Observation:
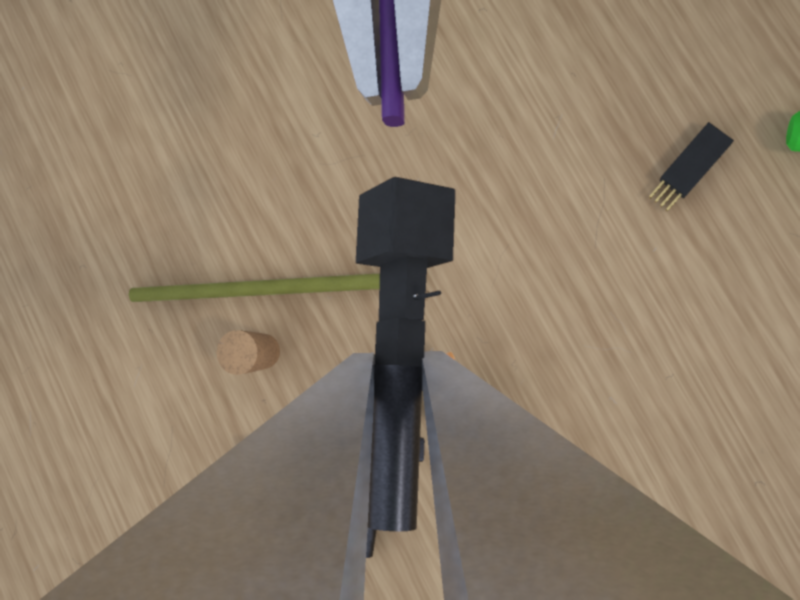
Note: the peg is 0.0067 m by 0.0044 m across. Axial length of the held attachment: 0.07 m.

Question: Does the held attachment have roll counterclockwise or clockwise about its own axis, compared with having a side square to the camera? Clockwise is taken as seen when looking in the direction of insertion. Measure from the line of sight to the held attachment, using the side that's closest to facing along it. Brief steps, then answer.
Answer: Across its leading end, its midline runs from (374, 185) to (436, 197)
Square to the camera, that would run from (371, 190) to (441, 193)
So it's rolled about 28° clockwise
Answer: clockwise
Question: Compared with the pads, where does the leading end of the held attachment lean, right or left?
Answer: right
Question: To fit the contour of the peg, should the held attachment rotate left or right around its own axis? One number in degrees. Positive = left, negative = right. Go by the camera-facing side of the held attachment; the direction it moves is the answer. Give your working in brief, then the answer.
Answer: Across its leading end, its midline runs from (374, 185) to (436, 197)
Matched to the peg, that would run from (372, 192) to (440, 191)
So it's rolled about 42° right
Answer: 42
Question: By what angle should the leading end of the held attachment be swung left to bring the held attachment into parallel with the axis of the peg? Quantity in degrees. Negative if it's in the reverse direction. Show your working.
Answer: Leading end at (406, 191)
50 mm back along its center line: (395, 426)
If it were straight, that would be at (412, 426)
The difference has a component of 17.0 px left
At about 4.83 px/mm, that's 17.0 / 4.83 = 3.5 mm
Its tail end leans asin(3.5 / 50) = 4° that way, so its leading end points right
Answer: 4
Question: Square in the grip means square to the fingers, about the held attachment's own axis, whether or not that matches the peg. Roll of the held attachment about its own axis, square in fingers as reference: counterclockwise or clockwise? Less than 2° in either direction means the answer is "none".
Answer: clockwise
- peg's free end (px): (393, 121)
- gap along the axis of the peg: 15.8 mm
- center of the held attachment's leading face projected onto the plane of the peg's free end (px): (404, 121)
